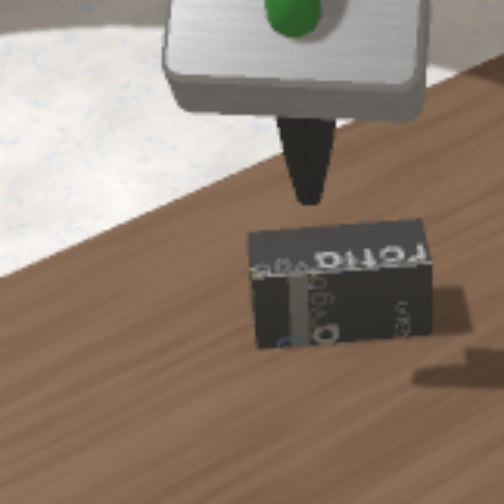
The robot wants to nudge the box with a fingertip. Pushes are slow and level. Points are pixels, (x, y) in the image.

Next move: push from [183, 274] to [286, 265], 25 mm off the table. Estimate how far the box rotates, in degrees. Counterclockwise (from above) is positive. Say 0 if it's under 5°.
0
